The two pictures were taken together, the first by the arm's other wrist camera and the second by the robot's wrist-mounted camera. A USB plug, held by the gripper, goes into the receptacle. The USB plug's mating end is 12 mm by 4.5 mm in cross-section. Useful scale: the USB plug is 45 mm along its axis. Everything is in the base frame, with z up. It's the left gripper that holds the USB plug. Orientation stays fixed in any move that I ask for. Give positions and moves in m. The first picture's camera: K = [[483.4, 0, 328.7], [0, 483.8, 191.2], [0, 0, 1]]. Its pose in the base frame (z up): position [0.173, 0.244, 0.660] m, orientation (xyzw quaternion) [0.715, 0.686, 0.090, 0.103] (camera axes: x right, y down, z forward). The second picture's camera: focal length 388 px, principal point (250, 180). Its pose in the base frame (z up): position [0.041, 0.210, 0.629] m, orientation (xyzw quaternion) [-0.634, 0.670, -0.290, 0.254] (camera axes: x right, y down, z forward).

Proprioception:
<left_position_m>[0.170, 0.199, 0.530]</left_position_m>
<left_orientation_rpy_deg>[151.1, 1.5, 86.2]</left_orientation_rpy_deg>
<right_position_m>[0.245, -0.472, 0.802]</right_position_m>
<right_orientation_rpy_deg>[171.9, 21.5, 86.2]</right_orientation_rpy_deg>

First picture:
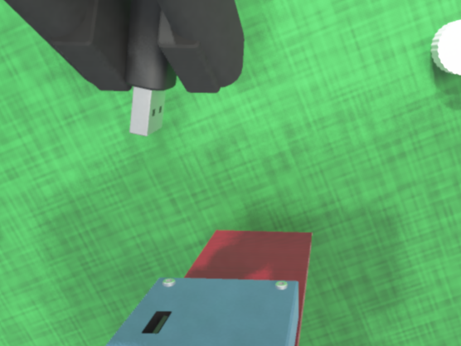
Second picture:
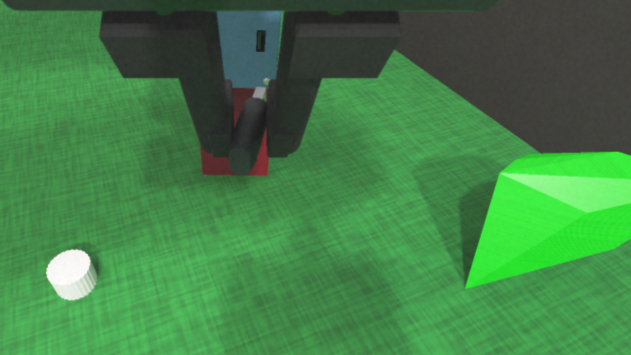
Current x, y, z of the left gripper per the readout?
[0.170, 0.199, 0.530]
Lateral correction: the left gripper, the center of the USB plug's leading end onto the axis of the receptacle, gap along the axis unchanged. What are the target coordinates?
[0.170, 0.198, 0.531]
